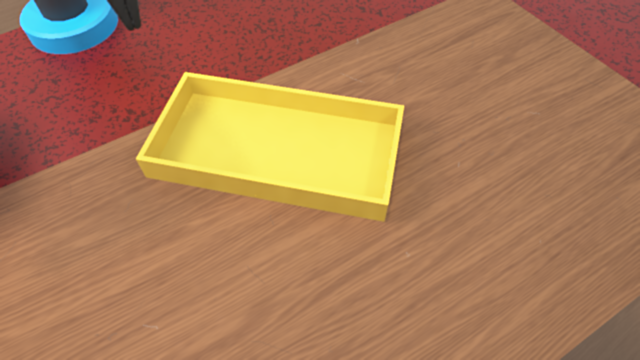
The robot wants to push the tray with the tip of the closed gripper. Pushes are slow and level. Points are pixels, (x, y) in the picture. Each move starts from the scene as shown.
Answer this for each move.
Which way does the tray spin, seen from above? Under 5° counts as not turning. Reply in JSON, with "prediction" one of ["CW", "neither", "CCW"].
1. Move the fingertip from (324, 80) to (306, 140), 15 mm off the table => {"prediction": "CW"}
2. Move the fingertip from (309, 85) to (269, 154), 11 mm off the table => {"prediction": "neither"}
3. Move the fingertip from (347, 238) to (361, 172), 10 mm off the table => {"prediction": "CCW"}
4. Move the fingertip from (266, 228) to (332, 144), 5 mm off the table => {"prediction": "CCW"}
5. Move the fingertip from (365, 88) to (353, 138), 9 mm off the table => {"prediction": "CW"}
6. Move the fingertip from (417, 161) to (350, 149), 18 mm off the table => {"prediction": "neither"}
